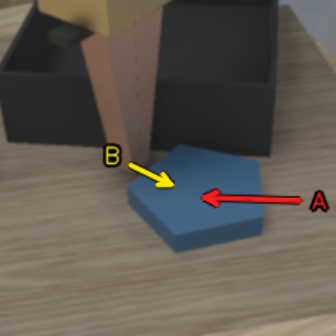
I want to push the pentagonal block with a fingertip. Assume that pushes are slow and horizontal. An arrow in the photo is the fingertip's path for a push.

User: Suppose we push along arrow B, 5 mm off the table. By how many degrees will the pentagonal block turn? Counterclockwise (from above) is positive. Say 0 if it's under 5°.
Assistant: 0
